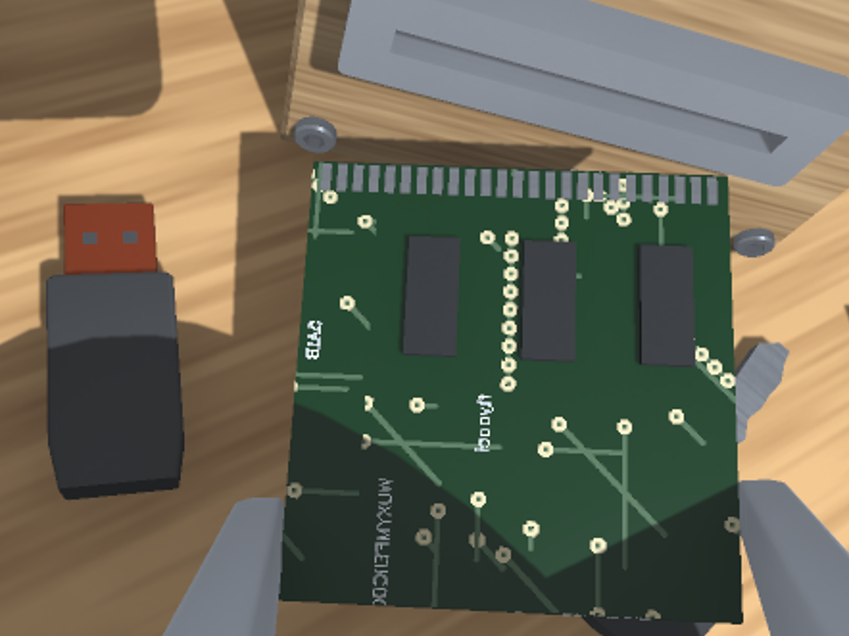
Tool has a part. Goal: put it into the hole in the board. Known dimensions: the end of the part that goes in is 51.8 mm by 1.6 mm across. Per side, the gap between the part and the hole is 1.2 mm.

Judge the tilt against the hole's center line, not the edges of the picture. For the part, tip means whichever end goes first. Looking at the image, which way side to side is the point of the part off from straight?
Left
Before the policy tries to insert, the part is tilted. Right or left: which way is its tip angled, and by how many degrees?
Left, 2 degrees
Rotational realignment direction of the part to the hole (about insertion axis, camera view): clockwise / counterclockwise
clockwise
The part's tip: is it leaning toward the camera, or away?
toward
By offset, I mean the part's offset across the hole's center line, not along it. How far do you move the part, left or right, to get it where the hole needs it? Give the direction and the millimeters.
9.1 mm right
